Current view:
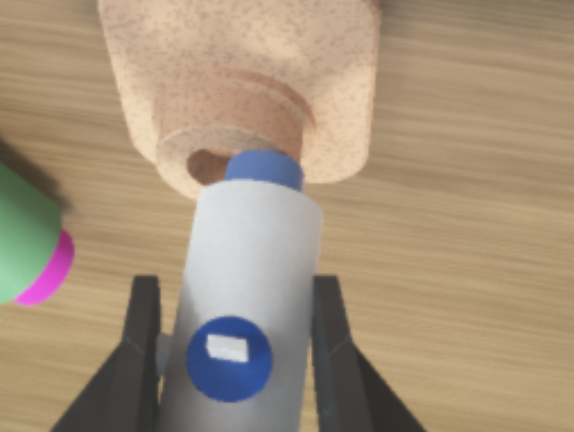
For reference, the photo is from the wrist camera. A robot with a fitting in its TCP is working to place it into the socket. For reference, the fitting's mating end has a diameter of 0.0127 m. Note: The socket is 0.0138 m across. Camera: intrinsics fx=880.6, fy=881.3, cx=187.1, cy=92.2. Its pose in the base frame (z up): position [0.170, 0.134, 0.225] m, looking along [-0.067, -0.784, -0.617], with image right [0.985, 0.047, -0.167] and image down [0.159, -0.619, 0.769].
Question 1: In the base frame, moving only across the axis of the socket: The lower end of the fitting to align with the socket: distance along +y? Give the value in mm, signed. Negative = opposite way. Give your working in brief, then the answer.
Move right ≈ -6.7 mm, along [1.00, 0.01, 0.00]
Move to the far side ≈ 6.3 mm, along [0.01, -1.00, 0.00]
y: -6.7 × 0.01 + 6.3 × -1.0 = -6.4 mm
Answer: -6.4
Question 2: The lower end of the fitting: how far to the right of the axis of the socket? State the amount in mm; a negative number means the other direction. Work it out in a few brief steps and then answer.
Tip at (266, 168), socket at (225, 170)
Gap along the axis ≈ 2.4 mm
Pushed straight in, it lands at (268, 156)
Its miss has a component of 39.9 px right
Scale that way ≈ 5.96 px/mm
Offset = 39.9 / 5.96 = 6.7 mm
Answer: 6.7
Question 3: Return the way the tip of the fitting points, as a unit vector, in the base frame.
[0.01, 0.13, -0.99]
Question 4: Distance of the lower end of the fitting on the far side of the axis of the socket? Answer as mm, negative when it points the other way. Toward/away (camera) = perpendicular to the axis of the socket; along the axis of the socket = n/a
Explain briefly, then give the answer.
Tip at (266, 168), socket at (225, 170)
Gap along the axis ≈ 2.4 mm
Pushed straight in, it lands at (268, 156)
Its miss has a component of 21.1 px to the near side
Scale that way ≈ 3.36 px/mm
Offset = 21.1 / 3.36 = 6.3 mm
Answer: -6.3
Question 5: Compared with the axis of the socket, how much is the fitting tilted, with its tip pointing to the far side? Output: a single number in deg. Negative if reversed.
-7
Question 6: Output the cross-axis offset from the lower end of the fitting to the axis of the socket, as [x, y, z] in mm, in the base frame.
[-6.6, -6.4, 0.0]
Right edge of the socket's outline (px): (265, 176)
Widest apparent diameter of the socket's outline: 80 px
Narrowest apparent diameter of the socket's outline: 44 px
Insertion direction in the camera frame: [0.17, -0.77, 0.62]
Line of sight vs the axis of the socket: 56°
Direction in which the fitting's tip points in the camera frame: [0.18, -0.84, 0.51]
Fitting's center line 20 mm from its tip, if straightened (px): (251, 278)
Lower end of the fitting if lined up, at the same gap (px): (223, 182)
